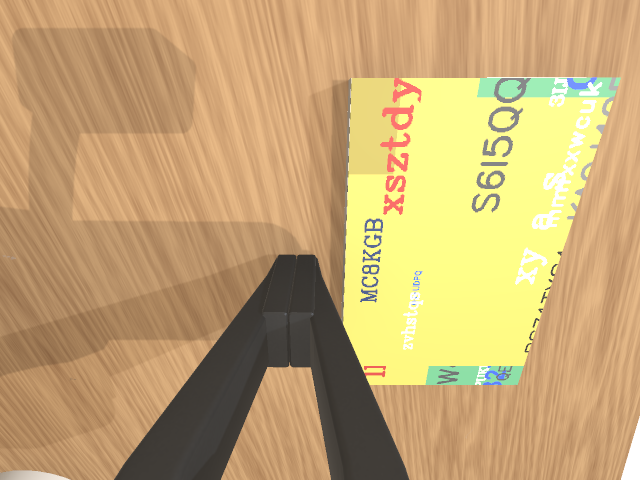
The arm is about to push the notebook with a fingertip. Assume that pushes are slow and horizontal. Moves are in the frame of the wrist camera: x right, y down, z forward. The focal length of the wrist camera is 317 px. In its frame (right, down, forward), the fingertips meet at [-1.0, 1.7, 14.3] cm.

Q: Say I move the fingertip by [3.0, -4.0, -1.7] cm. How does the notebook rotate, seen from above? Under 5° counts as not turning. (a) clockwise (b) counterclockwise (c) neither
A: a
